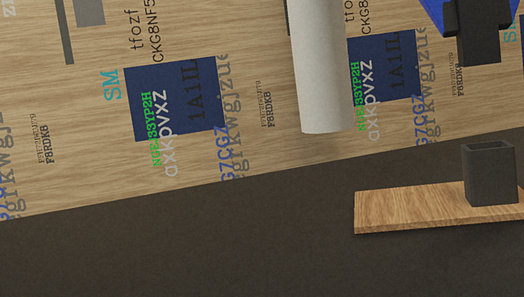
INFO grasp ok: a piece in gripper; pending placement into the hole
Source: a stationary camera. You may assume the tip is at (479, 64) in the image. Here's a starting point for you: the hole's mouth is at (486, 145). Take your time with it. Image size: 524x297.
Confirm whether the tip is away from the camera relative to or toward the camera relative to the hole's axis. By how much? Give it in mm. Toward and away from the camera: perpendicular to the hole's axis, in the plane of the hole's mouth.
Unclear from this view: probably between 4 mm toward and 8 mm away. A closer look or another angle would help.
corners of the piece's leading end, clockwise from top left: (458, 66), (493, 61), (501, 62), (464, 67)
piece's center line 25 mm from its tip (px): (474, 10)
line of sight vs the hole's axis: 80.0°
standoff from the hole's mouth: 39 mm
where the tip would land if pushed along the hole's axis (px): (486, 145)
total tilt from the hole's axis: 0.1°
